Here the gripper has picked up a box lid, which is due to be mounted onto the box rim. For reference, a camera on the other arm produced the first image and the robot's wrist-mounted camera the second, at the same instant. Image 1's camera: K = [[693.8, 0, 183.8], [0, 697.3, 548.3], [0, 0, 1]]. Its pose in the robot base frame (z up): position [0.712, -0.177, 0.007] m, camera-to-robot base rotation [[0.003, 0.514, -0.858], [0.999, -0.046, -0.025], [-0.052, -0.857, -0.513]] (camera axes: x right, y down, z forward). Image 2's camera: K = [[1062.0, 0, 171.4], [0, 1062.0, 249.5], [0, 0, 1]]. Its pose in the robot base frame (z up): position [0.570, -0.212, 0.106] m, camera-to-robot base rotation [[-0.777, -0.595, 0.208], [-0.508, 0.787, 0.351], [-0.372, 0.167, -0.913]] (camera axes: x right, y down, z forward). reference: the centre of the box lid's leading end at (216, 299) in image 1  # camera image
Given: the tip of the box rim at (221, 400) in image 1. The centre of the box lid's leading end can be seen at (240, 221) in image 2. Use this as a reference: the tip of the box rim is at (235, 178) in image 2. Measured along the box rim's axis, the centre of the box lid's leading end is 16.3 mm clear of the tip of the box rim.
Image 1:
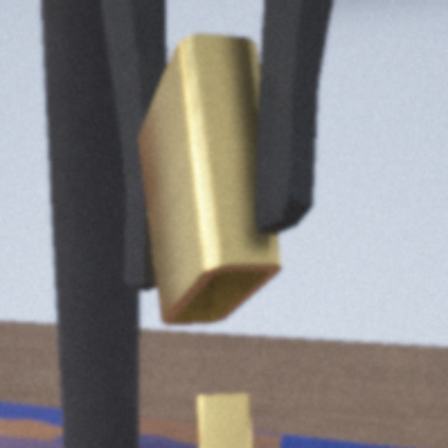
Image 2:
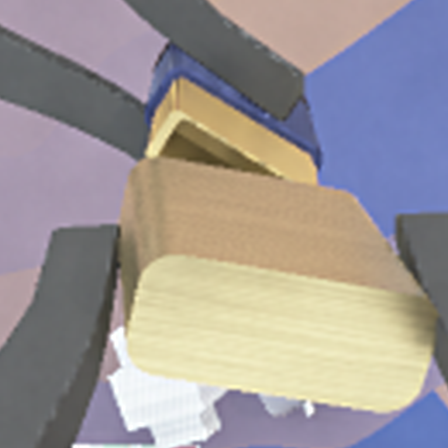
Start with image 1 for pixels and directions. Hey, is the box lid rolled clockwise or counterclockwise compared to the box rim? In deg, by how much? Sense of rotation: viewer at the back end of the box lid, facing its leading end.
counterclockwise, 19 degrees
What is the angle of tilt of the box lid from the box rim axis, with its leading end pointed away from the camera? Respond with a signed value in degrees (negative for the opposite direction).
-5
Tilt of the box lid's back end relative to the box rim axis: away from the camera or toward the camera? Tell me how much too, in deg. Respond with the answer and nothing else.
away, 5 degrees
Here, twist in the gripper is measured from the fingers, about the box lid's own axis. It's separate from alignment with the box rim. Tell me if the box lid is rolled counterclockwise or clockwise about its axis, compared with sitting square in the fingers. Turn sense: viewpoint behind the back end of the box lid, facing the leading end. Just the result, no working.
clockwise
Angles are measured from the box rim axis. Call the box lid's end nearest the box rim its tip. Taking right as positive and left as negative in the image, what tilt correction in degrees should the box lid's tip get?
-4°
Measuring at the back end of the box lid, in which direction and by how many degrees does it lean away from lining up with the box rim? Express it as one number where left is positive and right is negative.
+4°
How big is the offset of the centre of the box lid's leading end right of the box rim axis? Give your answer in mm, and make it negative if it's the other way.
-0.2
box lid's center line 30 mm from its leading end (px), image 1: (194, 112)
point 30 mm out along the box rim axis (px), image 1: (213, 210)
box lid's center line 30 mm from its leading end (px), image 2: (280, 325)
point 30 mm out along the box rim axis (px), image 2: (239, 265)
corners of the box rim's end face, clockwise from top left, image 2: (173, 107), (326, 200), (294, 245), (143, 156)
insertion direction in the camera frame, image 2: [0.04, -0.38, 0.92]
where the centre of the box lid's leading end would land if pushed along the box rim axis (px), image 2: (238, 178)
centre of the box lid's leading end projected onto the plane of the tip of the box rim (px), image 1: (220, 400)
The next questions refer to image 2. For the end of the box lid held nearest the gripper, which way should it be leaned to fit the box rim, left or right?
left
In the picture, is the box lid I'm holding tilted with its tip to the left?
Yes
